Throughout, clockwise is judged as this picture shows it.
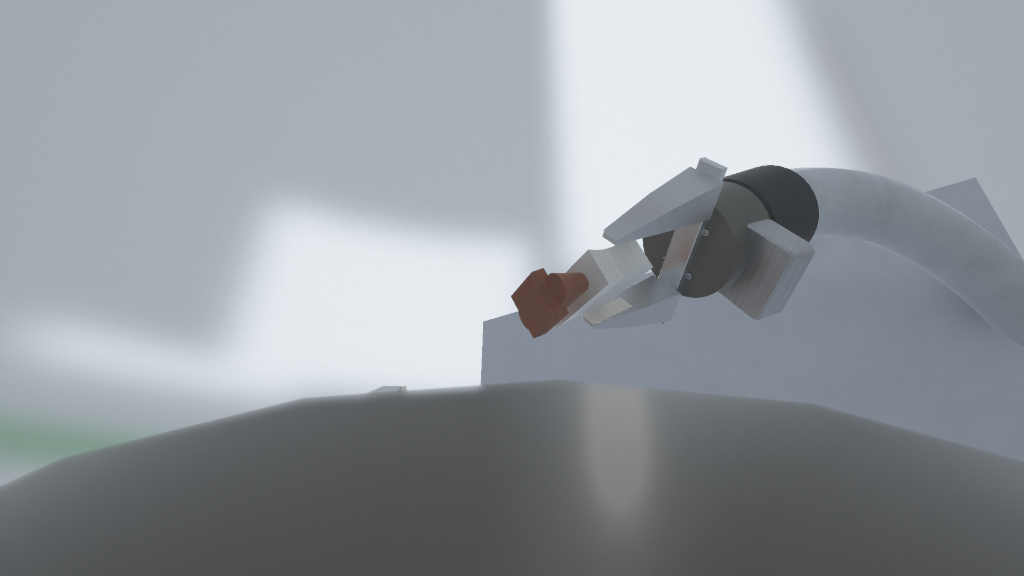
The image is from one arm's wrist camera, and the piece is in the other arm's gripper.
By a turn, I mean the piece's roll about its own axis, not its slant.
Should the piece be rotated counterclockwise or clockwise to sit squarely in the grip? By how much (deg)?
Counterclockwise, 28°
